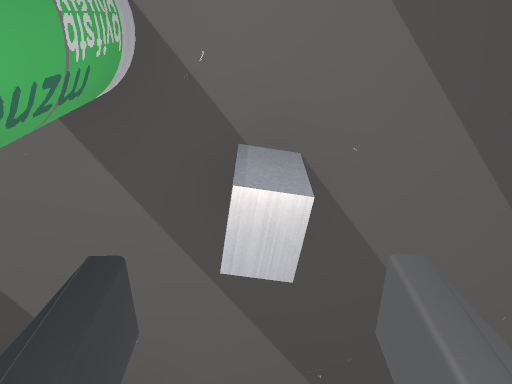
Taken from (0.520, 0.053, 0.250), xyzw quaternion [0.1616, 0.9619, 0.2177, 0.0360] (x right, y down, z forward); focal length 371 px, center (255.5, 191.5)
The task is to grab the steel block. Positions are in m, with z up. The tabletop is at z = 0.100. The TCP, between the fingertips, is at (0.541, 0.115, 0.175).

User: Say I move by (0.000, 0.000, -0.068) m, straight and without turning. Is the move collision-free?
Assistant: Yes

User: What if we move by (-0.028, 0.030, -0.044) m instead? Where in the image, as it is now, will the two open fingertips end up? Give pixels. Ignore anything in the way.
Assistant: (266, 259) and (432, 258)

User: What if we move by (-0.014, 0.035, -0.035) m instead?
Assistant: (236, 292) and (406, 291)

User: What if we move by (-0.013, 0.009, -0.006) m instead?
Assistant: (195, 297) and (426, 296)

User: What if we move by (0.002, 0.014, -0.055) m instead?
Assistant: (186, 232) and (342, 231)

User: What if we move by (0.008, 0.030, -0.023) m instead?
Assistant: (173, 321) and (356, 320)
